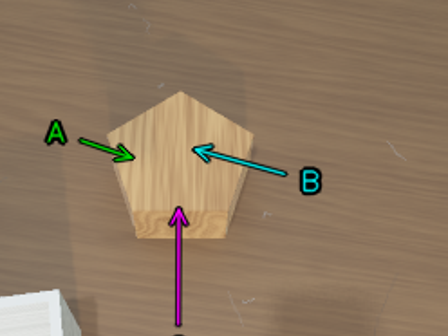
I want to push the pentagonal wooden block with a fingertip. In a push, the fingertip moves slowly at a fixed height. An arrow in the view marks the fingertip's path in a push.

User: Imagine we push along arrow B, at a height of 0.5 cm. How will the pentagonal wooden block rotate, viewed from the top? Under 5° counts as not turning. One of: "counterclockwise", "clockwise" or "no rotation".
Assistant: counterclockwise
